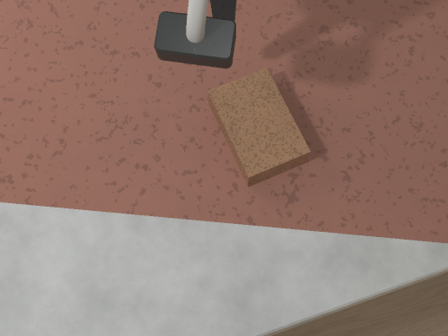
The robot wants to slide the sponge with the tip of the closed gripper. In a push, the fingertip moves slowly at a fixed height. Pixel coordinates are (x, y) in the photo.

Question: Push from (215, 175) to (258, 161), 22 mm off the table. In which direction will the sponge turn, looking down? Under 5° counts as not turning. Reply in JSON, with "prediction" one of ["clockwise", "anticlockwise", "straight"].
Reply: {"prediction": "anticlockwise"}
